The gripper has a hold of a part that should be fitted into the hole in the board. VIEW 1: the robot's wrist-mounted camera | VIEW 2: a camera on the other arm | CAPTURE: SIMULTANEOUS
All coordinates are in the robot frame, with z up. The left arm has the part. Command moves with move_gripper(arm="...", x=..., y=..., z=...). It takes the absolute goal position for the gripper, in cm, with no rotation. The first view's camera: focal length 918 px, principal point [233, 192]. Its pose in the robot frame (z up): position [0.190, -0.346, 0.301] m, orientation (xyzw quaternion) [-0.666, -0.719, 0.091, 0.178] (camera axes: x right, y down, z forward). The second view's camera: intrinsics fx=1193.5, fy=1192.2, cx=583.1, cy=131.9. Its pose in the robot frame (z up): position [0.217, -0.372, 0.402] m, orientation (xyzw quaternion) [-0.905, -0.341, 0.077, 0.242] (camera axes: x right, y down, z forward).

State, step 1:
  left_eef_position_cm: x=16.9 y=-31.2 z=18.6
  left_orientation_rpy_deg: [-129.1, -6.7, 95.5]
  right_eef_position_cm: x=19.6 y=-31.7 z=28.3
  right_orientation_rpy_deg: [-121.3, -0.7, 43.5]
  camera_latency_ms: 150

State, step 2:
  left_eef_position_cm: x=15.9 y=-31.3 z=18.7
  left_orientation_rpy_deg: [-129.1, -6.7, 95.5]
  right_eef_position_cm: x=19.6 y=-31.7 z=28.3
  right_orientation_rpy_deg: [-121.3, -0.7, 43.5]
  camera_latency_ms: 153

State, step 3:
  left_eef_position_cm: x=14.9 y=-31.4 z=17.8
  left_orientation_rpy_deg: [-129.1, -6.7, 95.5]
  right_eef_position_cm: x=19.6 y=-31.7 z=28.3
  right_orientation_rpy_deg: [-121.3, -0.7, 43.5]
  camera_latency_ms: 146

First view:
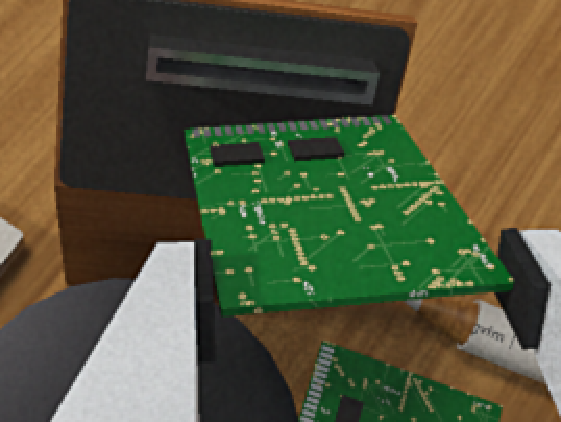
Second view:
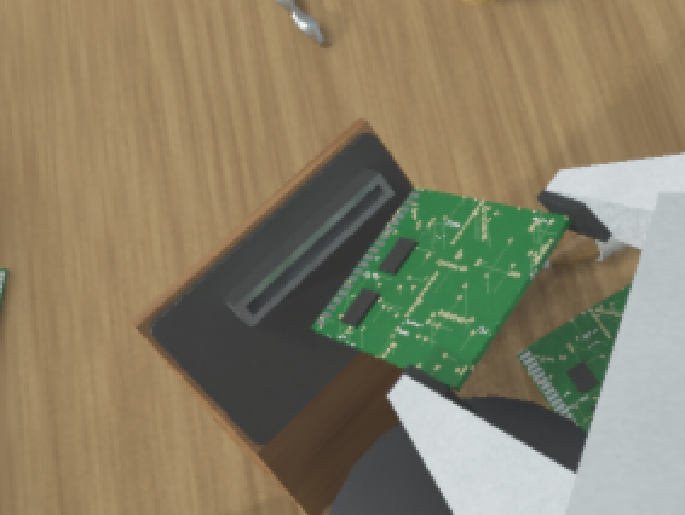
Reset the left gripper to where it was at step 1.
move_gripper(arm="left", x=16.9, y=-31.2, z=18.6)
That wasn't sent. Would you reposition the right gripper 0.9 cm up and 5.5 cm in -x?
move_gripper(arm="right", x=14.1, y=-31.7, z=29.2)
